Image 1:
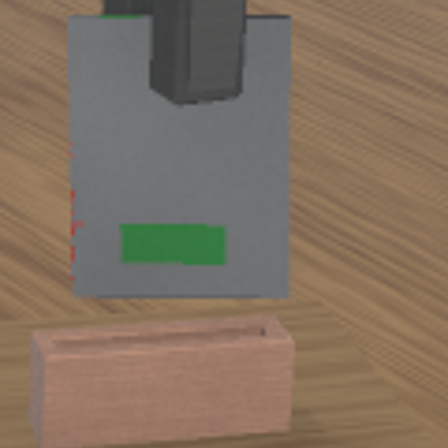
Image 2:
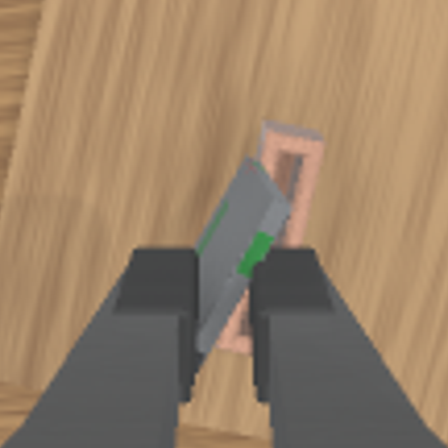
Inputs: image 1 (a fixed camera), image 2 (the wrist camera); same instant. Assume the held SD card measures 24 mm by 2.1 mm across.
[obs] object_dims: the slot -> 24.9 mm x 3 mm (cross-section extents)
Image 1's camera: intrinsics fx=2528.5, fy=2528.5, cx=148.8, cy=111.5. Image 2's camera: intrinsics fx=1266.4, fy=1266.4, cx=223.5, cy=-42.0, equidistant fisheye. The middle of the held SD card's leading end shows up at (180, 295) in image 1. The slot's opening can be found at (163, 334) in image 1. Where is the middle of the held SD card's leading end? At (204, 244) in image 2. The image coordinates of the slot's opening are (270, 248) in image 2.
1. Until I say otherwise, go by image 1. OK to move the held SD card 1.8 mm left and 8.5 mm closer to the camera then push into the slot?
Not yet. That move goes the wrong way. Swing the held SD card's rear end 3 degrees right and 3 degrees closer to the camera, pivoting on its leading end. Turn it 17 degrees counterclockwise, as seen from its rear end. Shift the held SD card 1.8 mm left and 8.5 mm farther from the camera. Then slide it straight in.
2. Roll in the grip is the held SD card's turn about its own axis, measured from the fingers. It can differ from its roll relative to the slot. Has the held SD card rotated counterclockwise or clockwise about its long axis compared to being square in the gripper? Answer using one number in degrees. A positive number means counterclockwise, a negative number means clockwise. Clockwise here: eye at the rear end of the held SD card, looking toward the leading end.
-29
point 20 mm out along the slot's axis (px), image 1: (170, 172)
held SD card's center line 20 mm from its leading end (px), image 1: (179, 123)
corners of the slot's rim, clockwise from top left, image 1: (55, 336), (262, 322), (270, 332), (60, 347)
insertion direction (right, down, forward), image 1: [-0.04, 0.94, 0.33]
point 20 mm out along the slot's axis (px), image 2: (277, 288)
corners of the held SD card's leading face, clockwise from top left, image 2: (246, 154), (261, 162), (164, 331), (149, 323)
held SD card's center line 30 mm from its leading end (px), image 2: (220, 306)
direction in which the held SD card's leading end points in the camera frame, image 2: [-0.07, 0.02, 1.00]
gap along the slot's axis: 8.7 mm
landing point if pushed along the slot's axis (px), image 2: (205, 229)
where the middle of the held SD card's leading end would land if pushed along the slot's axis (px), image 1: (177, 366)
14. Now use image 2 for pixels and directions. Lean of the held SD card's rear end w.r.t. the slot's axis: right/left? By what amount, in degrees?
right, 4 degrees
